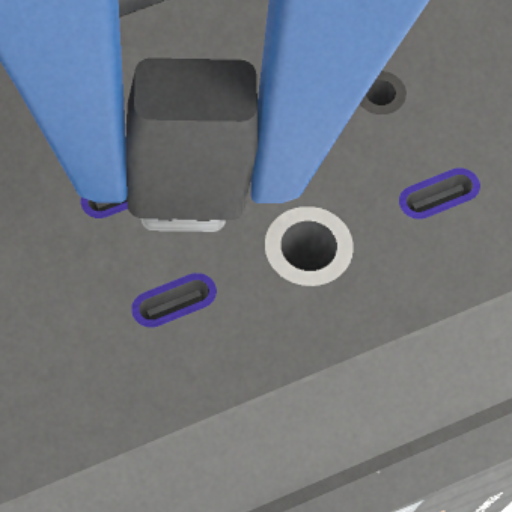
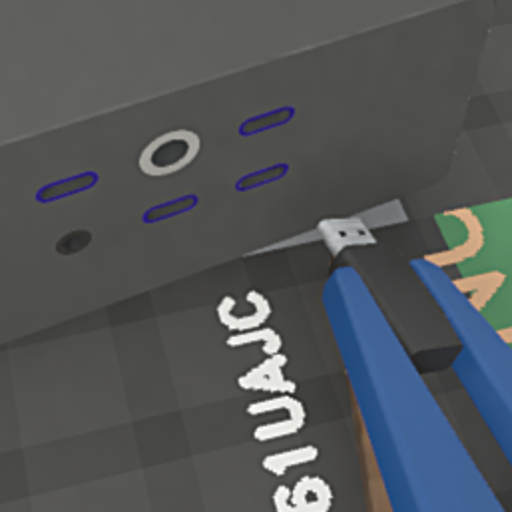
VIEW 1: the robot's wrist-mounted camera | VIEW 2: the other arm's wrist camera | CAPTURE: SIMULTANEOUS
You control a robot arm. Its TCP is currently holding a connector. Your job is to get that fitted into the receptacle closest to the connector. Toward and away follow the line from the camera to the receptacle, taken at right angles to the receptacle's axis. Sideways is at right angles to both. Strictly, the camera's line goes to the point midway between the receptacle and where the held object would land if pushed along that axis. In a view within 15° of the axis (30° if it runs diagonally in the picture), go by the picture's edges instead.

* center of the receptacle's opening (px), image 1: (174, 300)
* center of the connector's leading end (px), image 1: (183, 220)
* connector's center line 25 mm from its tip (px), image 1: (194, 98)
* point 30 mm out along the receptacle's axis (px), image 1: (175, 169)
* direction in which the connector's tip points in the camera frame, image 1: [-0.02, 0.28, 0.96]
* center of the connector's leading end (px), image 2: (338, 223)
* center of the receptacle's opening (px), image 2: (266, 121)
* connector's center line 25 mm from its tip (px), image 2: (425, 352)
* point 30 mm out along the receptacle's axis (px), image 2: (351, 262)
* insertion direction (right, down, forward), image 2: [-0.41, -0.67, 0.61]
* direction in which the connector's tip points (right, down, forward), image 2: [-0.42, -0.60, 0.67]
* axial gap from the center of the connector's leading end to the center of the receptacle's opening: 24 mm
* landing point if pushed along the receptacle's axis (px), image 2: (269, 110)
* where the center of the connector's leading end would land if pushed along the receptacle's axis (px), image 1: (180, 320)
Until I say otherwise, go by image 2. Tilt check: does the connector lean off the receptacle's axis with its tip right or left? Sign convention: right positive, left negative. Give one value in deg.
-3
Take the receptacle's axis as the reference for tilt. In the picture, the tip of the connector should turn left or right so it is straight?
right
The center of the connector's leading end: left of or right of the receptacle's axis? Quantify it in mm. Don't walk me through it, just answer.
right, 1 mm
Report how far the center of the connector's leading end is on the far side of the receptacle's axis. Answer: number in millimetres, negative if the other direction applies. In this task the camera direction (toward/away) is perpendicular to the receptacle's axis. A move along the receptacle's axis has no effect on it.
-2
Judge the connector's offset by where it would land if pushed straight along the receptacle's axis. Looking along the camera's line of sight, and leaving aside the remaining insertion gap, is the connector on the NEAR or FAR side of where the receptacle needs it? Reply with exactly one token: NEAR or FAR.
NEAR
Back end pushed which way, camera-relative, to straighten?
Away from the camera.
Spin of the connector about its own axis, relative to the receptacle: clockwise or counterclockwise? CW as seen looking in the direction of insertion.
clockwise
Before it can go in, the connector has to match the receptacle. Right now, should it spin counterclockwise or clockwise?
counterclockwise
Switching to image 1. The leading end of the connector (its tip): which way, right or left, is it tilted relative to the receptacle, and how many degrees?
Left, 2°
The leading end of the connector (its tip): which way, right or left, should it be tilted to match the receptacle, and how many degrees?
Right, 2°
